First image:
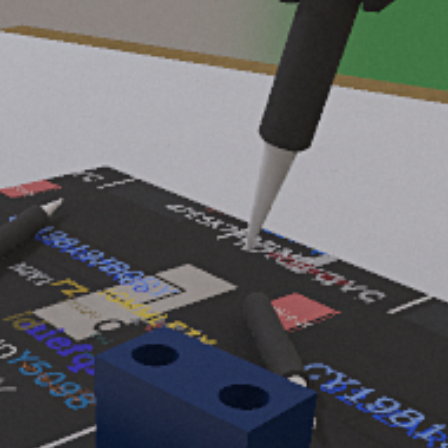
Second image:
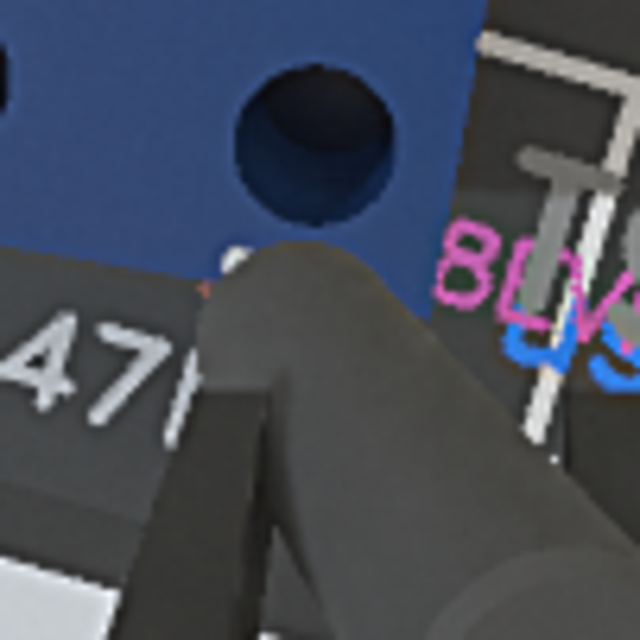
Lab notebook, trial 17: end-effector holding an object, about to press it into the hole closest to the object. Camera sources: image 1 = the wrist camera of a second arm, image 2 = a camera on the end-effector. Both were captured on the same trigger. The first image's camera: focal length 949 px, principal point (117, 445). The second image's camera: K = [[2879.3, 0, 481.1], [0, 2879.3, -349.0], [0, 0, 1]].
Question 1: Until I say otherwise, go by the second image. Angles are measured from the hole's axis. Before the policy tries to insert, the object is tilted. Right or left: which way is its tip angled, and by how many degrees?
Left, 12 degrees
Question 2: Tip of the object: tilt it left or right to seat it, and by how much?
Right by 12°
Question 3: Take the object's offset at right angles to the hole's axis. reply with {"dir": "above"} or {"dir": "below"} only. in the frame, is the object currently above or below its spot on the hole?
{"dir": "above"}
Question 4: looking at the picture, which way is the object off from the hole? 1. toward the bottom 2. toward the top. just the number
2
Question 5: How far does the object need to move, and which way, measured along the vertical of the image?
1 mm toward the bottom
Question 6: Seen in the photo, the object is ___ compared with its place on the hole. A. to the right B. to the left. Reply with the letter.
B
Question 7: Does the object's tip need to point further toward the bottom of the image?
No
